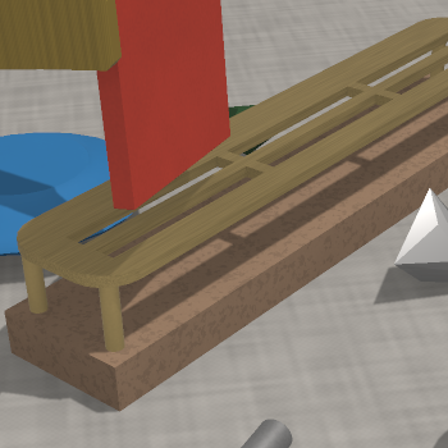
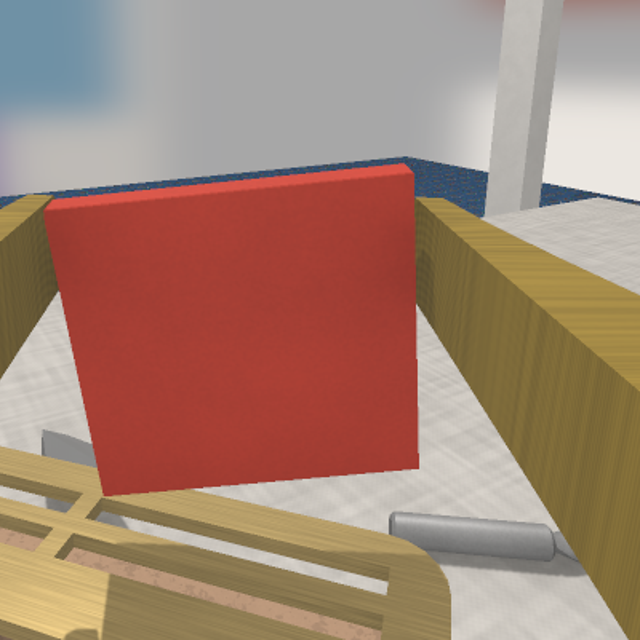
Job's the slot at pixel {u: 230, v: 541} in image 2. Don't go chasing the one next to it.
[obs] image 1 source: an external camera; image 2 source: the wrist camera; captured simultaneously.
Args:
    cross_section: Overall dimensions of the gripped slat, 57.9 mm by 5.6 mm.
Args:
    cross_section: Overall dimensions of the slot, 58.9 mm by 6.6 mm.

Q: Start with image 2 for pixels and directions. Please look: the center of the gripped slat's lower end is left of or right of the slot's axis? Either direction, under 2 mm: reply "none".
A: Right
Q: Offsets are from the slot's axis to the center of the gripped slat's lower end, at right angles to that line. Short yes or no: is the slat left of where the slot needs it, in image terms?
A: No
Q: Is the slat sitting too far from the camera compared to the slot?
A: Yes
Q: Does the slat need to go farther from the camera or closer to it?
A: Closer to the camera, by 1.4 mm.
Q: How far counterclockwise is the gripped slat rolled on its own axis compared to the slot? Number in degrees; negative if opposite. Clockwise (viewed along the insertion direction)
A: 18
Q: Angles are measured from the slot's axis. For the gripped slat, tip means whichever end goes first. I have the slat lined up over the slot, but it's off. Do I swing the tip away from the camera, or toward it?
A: Toward the camera.
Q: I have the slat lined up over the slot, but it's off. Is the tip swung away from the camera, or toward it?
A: Away from the camera.
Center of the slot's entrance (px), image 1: (183, 209)
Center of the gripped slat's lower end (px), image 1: (176, 170)
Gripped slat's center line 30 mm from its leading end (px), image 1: (164, 49)
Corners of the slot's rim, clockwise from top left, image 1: (94, 249), (245, 166), (264, 172), (113, 258)
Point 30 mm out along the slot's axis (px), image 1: (177, 101)
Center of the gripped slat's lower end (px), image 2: (259, 472)
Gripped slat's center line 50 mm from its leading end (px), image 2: (230, 223)
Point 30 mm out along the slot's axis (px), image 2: (230, 399)
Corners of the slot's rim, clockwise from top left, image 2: (101, 497), (390, 567), (386, 595), (84, 518)
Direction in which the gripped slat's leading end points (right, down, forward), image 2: [0.11, 0.94, 0.32]
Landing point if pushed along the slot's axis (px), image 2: (258, 536)
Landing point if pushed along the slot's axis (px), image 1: (179, 219)
